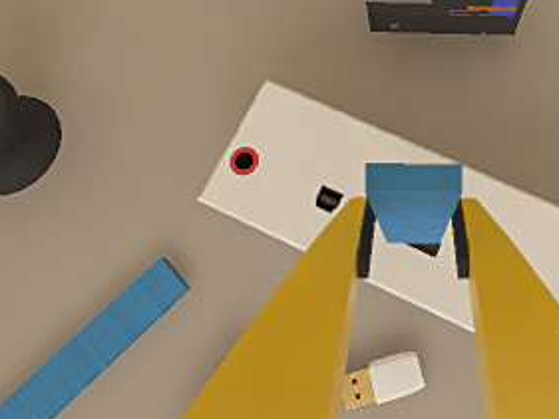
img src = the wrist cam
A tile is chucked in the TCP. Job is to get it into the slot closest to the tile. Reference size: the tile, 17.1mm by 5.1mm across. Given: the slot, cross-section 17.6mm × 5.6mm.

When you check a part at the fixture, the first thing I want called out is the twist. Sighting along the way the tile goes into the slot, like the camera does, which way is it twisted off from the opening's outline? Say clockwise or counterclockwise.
counterclockwise
